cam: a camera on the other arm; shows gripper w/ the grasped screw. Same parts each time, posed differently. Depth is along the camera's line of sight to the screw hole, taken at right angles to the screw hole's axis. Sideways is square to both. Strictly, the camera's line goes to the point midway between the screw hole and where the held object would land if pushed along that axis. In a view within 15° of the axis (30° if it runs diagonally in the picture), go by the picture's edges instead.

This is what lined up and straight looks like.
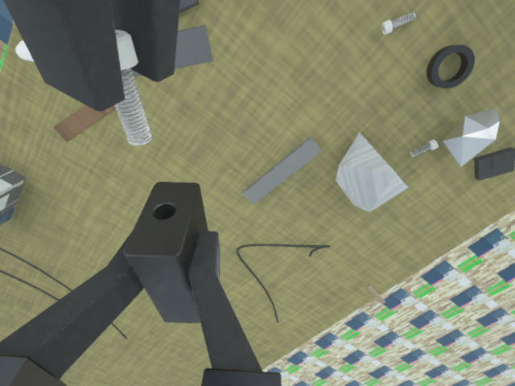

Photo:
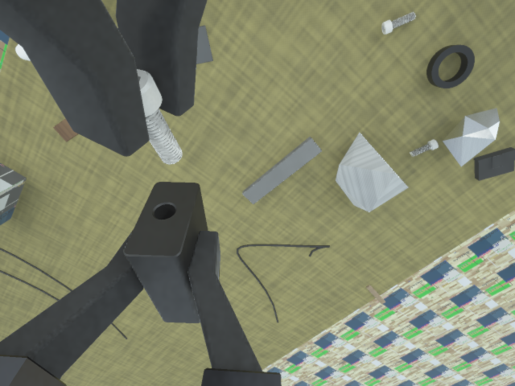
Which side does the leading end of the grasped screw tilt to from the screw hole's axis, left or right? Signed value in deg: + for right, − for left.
+12

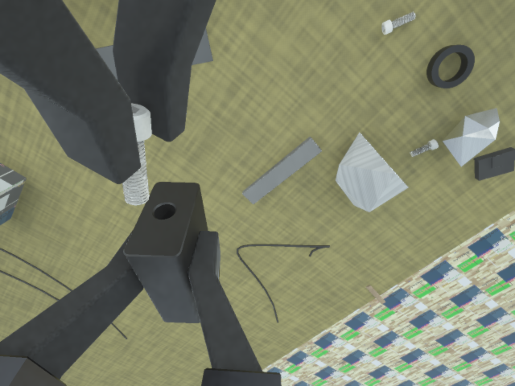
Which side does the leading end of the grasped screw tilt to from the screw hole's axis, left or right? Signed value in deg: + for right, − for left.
-12

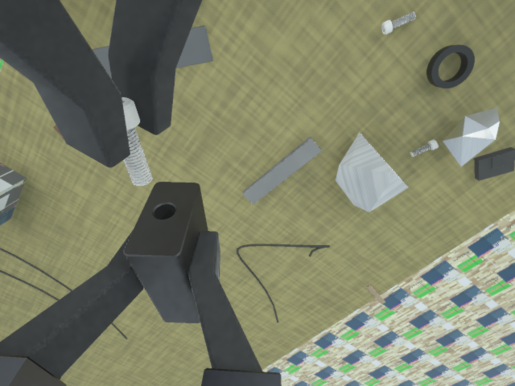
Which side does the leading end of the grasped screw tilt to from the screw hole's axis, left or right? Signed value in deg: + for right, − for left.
0

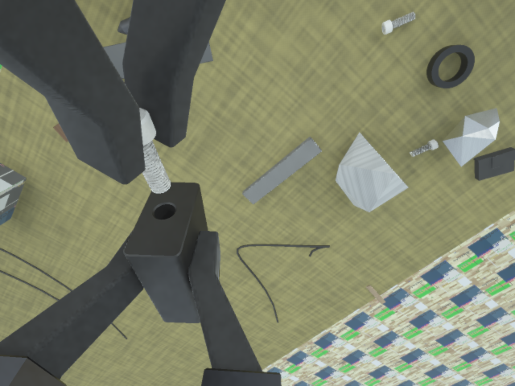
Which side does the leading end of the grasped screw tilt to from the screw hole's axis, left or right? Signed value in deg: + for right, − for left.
+6
